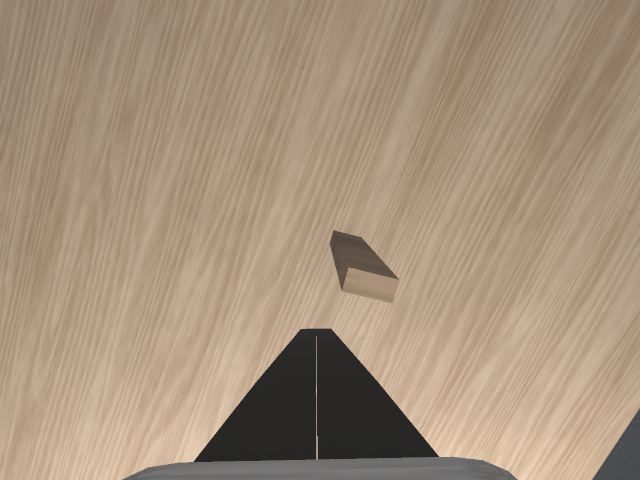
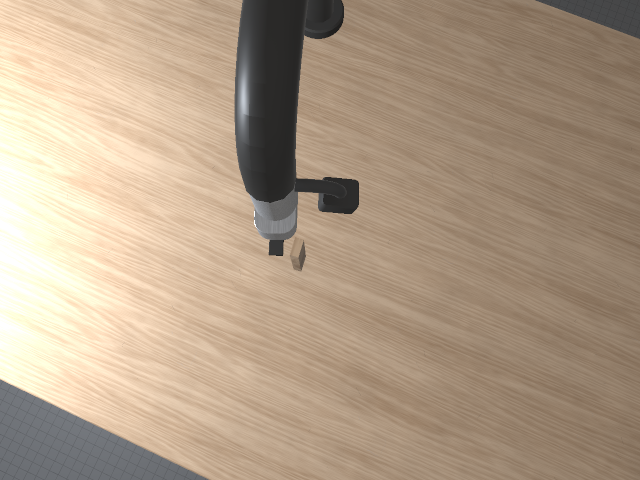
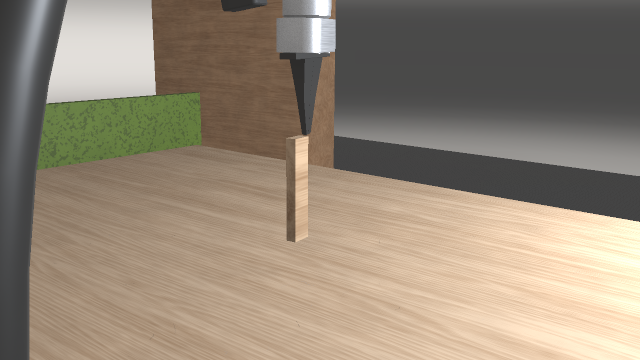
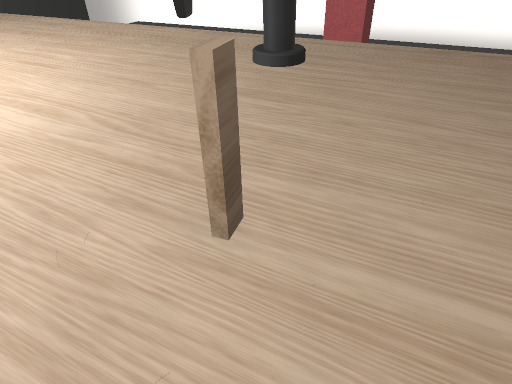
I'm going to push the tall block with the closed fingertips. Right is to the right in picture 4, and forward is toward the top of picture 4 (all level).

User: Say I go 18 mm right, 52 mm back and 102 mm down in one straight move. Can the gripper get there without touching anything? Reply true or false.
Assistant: false
